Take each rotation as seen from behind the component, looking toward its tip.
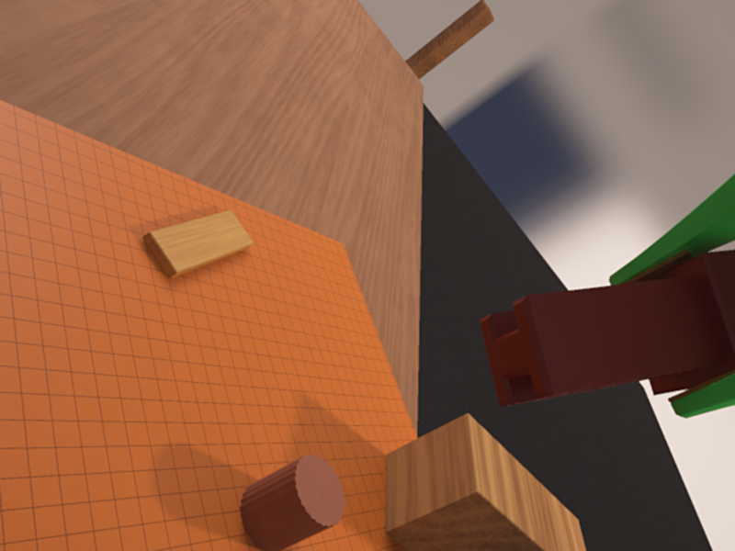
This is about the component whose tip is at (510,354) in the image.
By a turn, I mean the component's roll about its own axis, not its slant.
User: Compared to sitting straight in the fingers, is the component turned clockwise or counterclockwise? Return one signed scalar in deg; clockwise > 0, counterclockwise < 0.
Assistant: -17.6

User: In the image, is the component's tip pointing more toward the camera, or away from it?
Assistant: Toward
